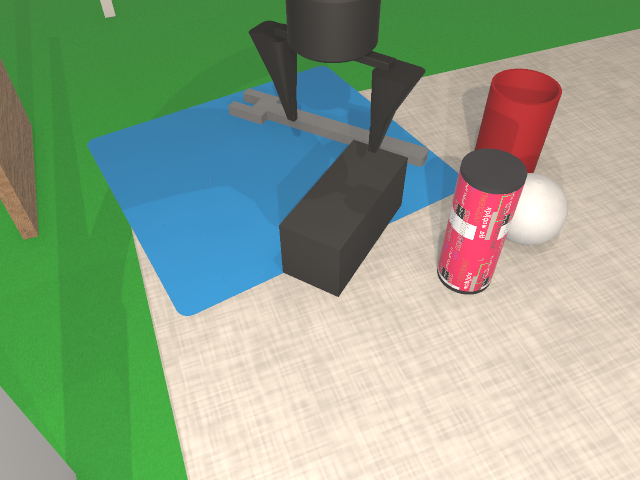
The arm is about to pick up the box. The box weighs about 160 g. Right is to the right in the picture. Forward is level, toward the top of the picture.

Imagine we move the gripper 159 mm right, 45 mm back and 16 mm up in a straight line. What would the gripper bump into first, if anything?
Nothing
